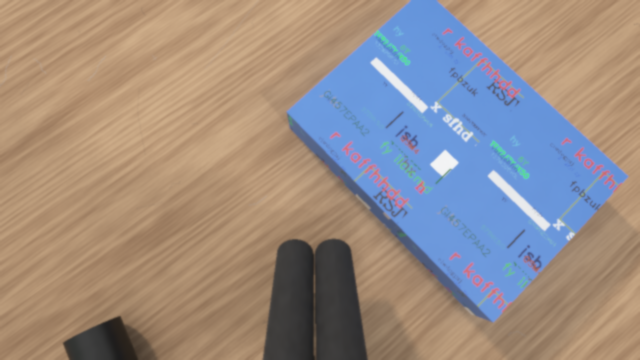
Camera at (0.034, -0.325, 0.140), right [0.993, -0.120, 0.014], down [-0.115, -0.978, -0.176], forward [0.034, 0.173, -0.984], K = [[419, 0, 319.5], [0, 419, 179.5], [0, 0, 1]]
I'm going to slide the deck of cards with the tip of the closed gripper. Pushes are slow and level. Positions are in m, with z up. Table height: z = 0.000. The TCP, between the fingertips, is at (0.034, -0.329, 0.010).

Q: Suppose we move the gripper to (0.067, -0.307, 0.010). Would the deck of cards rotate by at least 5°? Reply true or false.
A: false

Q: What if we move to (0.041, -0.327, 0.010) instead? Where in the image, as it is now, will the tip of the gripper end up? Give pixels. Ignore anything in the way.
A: (337, 257)

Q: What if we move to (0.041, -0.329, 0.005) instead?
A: (335, 263)

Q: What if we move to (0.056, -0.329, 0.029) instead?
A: (398, 257)
